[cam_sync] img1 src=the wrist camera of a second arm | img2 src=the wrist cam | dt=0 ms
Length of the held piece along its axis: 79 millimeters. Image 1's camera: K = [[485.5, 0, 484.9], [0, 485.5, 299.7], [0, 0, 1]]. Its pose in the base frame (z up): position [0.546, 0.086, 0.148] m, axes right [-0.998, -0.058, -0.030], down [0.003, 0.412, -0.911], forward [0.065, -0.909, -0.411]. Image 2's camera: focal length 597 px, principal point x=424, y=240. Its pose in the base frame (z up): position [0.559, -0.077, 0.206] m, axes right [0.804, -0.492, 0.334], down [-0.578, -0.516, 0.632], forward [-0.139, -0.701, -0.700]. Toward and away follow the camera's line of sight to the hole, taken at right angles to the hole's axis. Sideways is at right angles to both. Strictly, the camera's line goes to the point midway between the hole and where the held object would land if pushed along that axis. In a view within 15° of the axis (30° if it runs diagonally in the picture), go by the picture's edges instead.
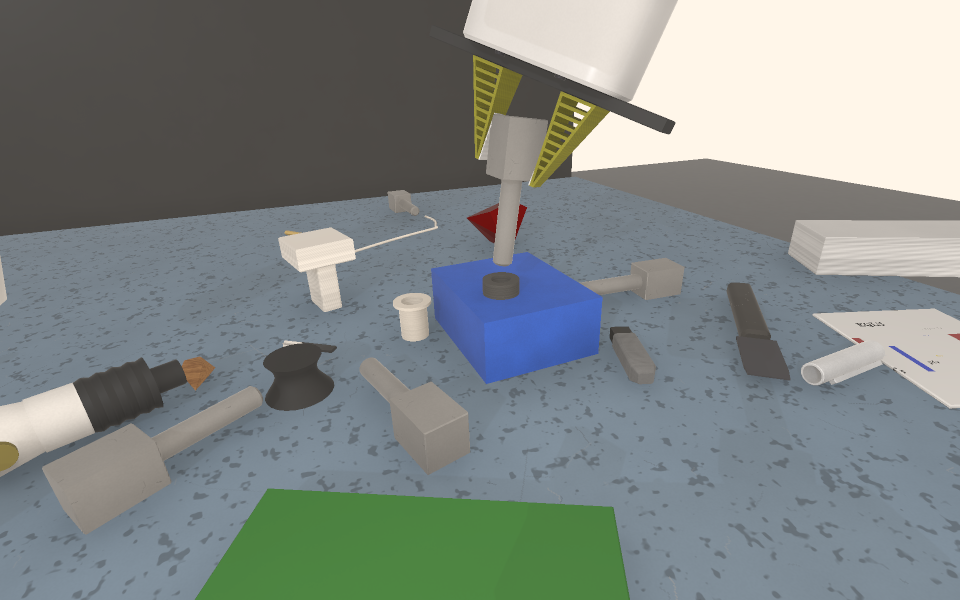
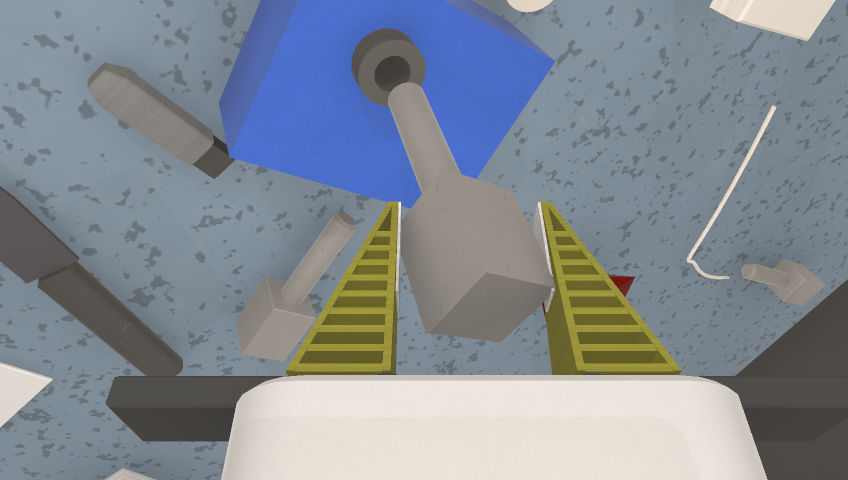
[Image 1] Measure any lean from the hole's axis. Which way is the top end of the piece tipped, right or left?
It's tipped right.

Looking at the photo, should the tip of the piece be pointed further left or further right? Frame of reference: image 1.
It should be pointed further right.

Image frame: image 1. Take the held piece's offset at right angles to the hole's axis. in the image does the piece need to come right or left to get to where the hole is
left

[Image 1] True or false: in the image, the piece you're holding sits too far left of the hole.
False

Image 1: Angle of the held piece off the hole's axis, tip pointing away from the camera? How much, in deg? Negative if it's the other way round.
-3.3

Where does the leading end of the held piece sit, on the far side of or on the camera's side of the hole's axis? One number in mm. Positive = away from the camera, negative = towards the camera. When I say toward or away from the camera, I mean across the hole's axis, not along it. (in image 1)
3.8

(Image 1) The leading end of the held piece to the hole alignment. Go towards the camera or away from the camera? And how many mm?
towards, 3.8 mm
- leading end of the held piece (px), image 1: x=502, y=264
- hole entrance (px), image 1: x=500, y=278
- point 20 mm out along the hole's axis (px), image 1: x=500, y=245
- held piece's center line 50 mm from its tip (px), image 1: x=512, y=175
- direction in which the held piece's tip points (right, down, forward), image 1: [-0.10, 0.93, 0.36]
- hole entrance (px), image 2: x=392, y=74
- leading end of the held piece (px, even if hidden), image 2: x=405, y=95
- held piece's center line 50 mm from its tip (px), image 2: x=453, y=214
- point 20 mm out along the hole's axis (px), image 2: x=414, y=105
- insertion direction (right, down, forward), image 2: [-0.33, -0.63, 0.70]
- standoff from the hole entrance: 7.4 mm
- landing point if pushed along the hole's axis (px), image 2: x=397, y=84
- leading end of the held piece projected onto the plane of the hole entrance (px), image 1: x=502, y=276

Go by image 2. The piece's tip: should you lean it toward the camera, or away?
away

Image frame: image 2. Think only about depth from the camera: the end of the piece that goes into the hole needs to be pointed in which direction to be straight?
Away from the camera

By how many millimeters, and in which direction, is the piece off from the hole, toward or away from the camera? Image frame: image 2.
3.9 mm away from the camera

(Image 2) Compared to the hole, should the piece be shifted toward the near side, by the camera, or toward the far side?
Toward the near side, 3.9 mm.

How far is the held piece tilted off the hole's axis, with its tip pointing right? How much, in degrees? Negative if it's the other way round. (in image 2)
7.1
